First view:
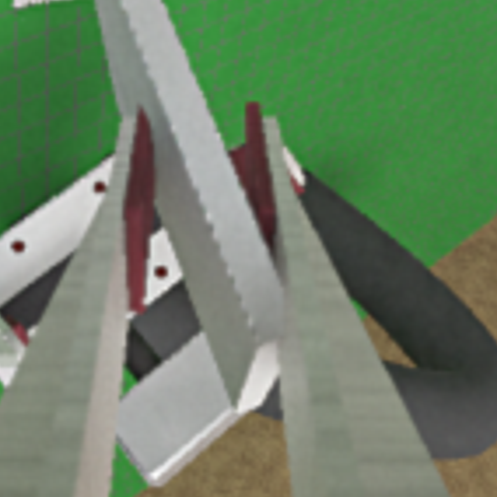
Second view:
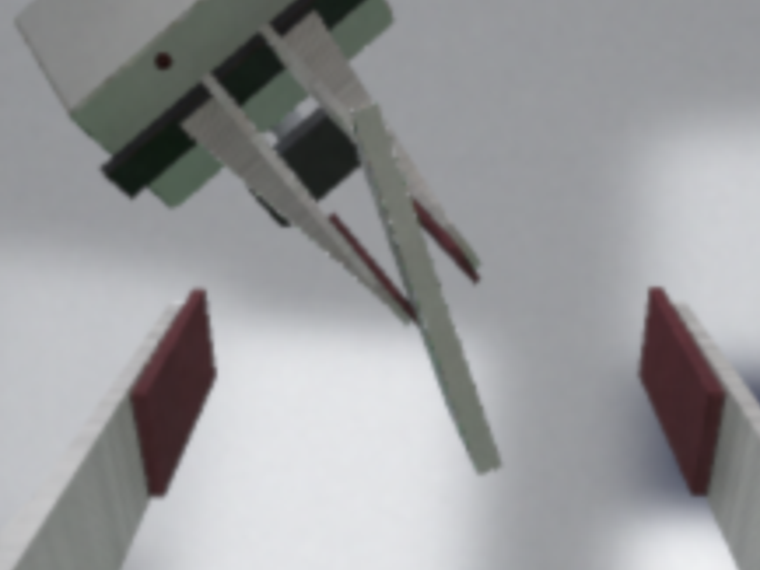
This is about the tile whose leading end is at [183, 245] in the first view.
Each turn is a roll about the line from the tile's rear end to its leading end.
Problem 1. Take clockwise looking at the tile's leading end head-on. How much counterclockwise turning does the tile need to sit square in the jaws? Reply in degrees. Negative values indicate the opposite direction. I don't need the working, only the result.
21
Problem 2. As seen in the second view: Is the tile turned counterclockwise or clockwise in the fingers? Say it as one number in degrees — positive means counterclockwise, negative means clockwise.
-21
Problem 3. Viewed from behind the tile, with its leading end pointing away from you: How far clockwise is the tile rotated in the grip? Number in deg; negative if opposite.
-21
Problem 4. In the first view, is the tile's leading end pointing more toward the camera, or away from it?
Away
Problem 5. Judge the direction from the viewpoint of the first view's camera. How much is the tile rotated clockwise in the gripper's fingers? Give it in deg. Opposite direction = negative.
-21
